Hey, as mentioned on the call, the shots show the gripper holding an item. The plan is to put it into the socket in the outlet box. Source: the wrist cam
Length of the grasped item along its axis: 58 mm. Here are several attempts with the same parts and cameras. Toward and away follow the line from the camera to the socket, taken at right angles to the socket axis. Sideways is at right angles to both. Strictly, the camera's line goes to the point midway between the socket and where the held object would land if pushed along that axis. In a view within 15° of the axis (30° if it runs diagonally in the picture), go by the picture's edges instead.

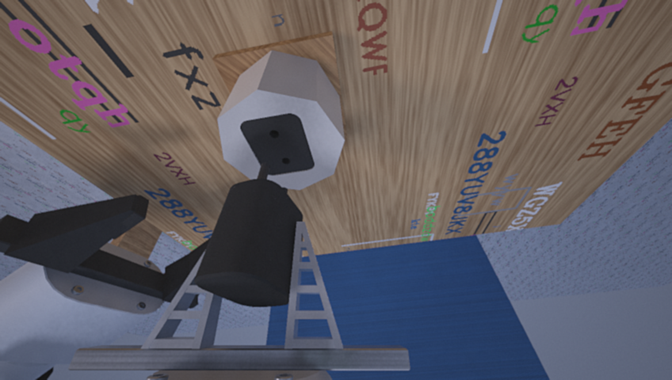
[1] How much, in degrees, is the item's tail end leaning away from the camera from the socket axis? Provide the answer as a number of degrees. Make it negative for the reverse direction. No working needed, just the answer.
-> +1
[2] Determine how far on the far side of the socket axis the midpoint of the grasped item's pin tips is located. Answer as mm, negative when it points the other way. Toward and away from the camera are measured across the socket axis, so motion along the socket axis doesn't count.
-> +5.9
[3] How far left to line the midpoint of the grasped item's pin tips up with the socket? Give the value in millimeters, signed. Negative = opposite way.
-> 0.0
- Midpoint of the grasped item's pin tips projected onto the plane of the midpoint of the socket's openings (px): (279, 156)

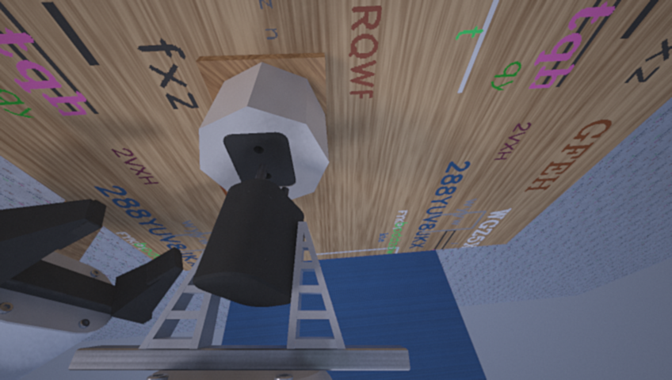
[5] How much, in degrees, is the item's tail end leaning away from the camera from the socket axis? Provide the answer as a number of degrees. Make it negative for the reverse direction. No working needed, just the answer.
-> +2
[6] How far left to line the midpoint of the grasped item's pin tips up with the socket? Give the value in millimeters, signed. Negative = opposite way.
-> +7.2
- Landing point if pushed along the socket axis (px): (276, 165)

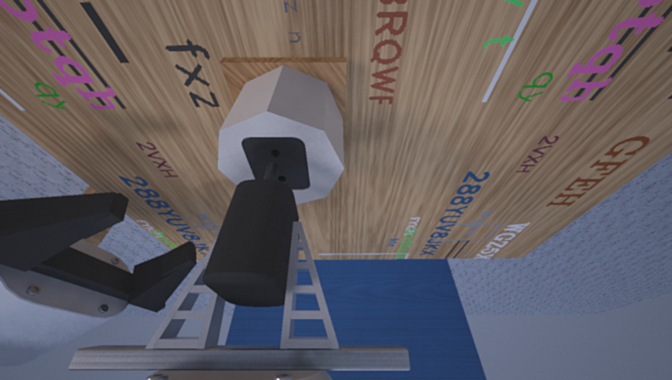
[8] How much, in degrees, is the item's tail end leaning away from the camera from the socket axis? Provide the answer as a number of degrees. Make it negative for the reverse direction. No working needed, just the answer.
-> 0
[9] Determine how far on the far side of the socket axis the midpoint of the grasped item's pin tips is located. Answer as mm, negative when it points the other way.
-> 0.0
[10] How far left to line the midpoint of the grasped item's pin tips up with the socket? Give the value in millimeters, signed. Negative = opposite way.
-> 0.0
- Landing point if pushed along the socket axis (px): (279, 166)

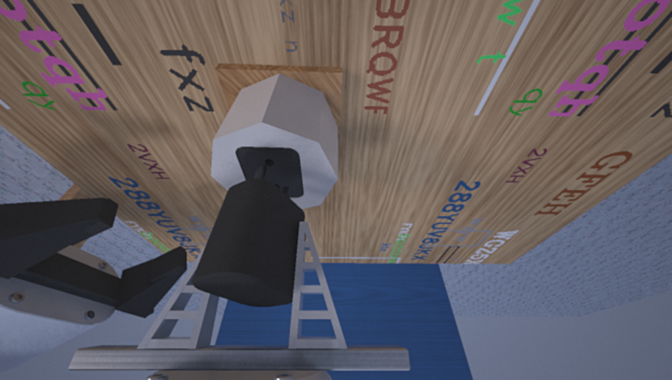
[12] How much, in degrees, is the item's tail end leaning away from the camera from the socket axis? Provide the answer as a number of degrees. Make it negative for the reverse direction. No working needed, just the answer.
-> 0
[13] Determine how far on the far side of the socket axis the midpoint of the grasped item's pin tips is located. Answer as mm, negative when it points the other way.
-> -3.9
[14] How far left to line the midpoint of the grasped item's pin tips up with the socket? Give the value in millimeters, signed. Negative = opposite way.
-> +1.4
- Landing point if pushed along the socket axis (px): (276, 171)

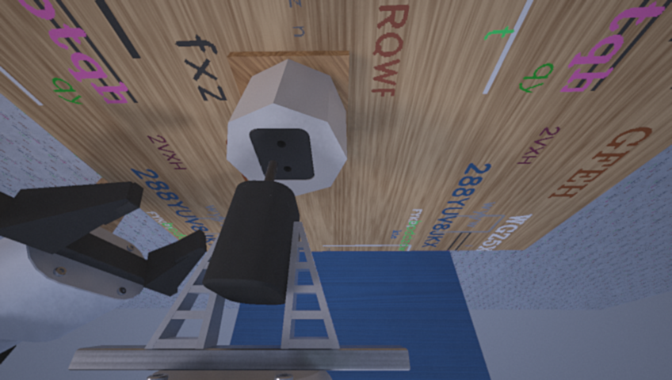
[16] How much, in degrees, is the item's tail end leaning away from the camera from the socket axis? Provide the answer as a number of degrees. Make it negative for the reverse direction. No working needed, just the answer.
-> +3
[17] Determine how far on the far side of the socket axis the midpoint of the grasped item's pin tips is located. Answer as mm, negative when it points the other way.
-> -2.5
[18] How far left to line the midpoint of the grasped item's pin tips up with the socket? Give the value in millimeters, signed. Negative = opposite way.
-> -1.3
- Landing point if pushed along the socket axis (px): (283, 153)

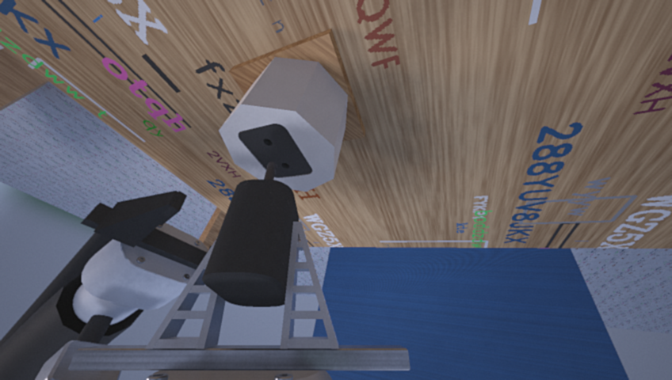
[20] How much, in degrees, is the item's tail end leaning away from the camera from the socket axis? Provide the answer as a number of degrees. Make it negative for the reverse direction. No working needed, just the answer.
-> -8
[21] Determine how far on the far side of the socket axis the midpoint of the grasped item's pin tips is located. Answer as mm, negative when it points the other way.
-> -4.8
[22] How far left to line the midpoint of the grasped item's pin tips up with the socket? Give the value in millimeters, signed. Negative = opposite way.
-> +4.7
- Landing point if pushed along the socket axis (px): (286, 153)

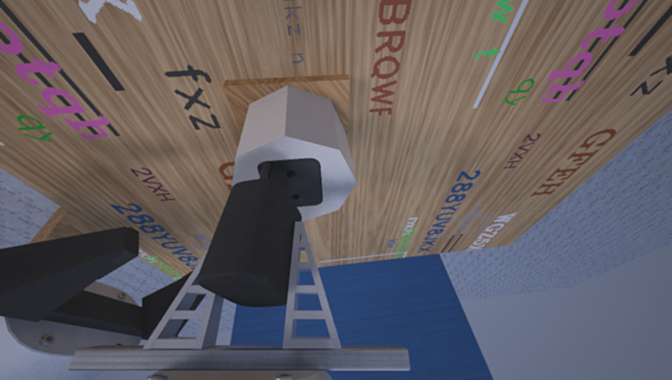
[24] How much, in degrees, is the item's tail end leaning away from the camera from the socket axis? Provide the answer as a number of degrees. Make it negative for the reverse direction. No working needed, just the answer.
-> +2
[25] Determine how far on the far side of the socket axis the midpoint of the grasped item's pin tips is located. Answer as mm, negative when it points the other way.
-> -6.4
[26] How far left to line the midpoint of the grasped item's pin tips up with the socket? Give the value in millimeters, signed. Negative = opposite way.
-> -9.4
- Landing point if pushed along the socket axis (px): (275, 177)

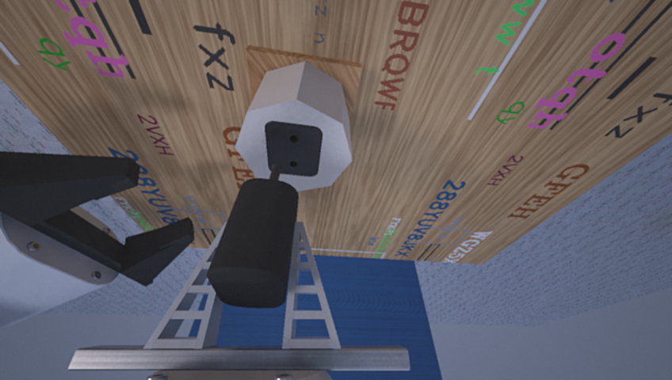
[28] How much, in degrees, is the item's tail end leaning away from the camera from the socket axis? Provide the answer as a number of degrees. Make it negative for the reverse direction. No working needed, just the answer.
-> -2
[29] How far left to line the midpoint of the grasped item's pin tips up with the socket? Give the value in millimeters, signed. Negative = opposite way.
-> -5.6
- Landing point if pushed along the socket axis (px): (283, 151)
